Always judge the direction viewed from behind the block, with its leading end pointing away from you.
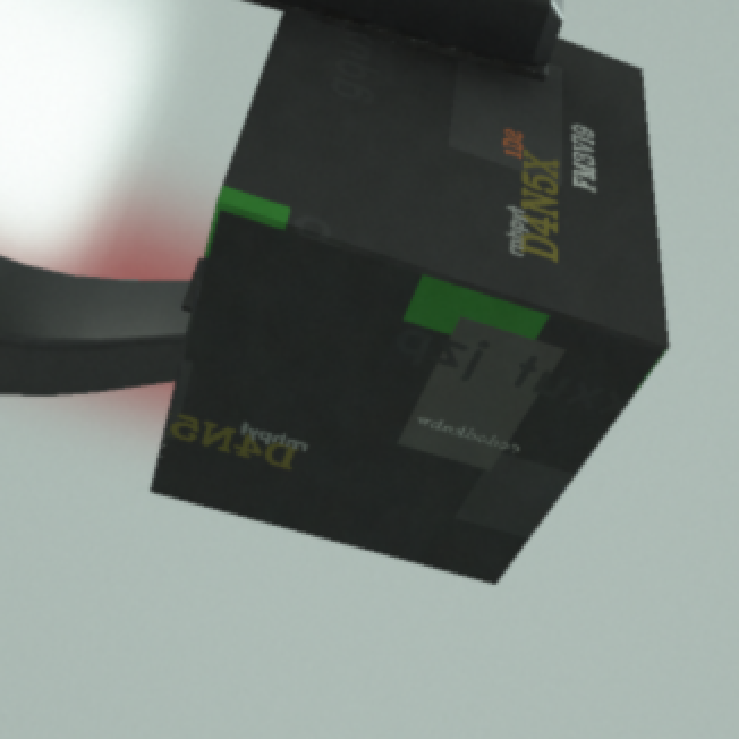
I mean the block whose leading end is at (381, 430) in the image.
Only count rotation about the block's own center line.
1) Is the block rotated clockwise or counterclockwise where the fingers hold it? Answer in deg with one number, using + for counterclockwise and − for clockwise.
5
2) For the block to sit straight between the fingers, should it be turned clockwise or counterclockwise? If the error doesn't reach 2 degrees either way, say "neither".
Clockwise
